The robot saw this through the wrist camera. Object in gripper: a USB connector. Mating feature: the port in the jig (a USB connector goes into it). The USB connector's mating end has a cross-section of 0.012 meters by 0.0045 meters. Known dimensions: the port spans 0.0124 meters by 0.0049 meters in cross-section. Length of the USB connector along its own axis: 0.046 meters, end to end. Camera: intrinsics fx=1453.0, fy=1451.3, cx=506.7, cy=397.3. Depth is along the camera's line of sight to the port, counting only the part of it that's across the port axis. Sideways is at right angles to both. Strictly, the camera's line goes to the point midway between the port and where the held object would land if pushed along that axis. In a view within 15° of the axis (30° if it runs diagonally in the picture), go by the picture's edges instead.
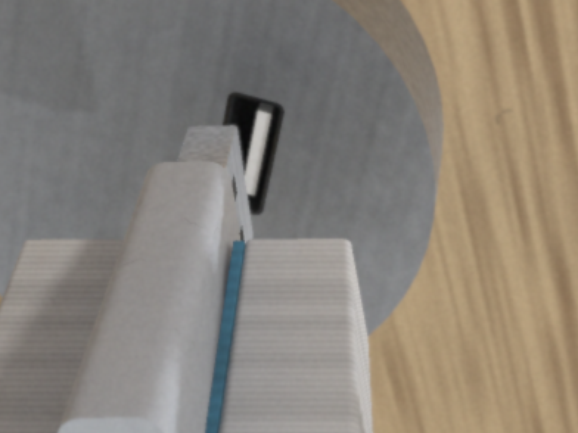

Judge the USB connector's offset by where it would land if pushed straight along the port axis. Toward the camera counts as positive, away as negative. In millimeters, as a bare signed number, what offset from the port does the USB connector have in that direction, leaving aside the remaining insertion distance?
3.2
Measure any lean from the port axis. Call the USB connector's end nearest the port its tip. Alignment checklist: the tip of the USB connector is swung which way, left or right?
left
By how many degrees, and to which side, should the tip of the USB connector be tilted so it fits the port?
3° to the right
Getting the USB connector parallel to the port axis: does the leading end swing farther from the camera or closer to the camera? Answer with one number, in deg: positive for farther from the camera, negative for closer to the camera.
1
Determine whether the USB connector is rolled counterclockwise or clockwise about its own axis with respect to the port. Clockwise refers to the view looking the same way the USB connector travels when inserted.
Counterclockwise
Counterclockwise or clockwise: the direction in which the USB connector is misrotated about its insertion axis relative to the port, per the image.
counterclockwise
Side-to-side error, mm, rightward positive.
-1.3 mm
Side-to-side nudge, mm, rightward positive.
1.3 mm
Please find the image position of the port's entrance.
(246,155)
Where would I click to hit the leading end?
(221,182)
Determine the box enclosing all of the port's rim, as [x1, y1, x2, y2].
[212, 94, 281, 212]
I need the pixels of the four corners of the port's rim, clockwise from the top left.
(232,94), (281,107), (258,212), (212,200)
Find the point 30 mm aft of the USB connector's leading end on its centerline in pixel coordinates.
(169,380)
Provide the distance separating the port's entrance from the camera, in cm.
15.1 cm
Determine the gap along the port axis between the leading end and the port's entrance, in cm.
1.21 cm
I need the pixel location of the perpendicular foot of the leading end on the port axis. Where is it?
(224,214)
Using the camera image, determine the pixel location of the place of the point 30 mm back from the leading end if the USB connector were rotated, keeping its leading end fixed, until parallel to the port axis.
(151,369)
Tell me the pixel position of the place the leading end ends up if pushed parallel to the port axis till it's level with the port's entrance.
(243,124)
